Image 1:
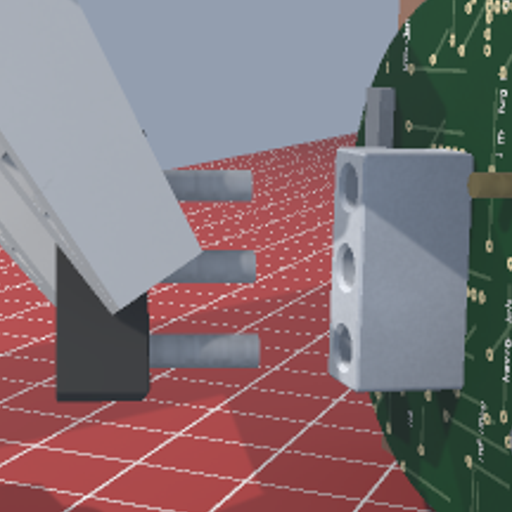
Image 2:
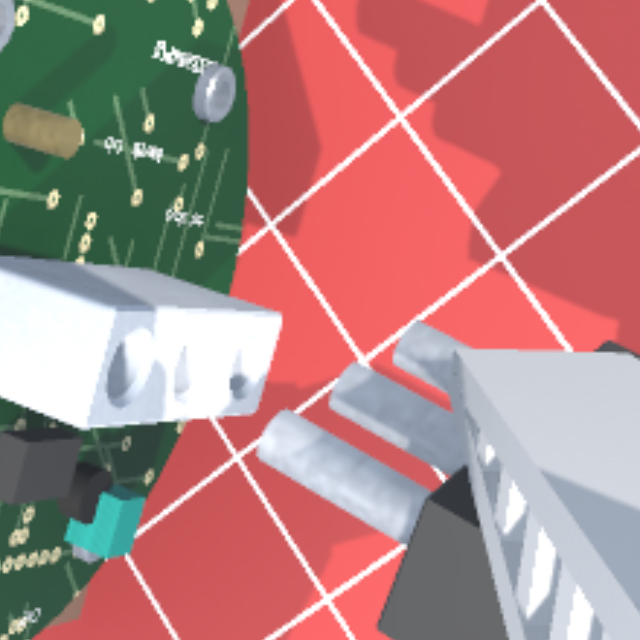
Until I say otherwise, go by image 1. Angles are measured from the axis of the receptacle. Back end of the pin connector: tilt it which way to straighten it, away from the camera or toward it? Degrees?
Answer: Toward the camera, 9.7°
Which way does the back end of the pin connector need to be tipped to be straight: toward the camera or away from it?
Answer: The back end needs to be tipped toward the camera.
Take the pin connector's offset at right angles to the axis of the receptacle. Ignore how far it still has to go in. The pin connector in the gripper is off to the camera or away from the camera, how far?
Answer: To the camera, 3.2 mm.
